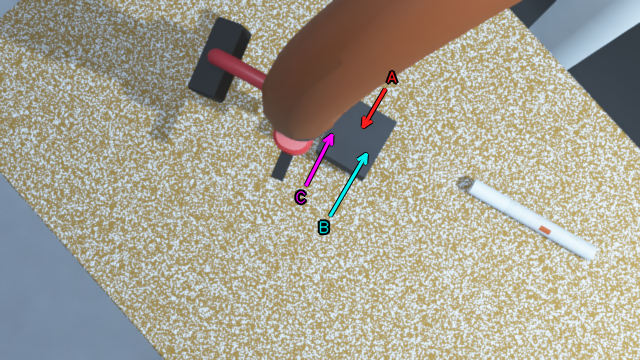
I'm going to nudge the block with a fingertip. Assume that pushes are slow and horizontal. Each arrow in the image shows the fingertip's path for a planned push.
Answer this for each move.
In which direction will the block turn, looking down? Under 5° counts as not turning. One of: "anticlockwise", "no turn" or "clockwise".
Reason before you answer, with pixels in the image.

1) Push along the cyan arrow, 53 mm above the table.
Center of mass: [355, 139]
Path: [330, 215] to [366, 154]
Looking along the push, its line passes 17 mm right of the center of mass.
Pushing on the right turns it counterclockwise.
Answer: anticlockwise
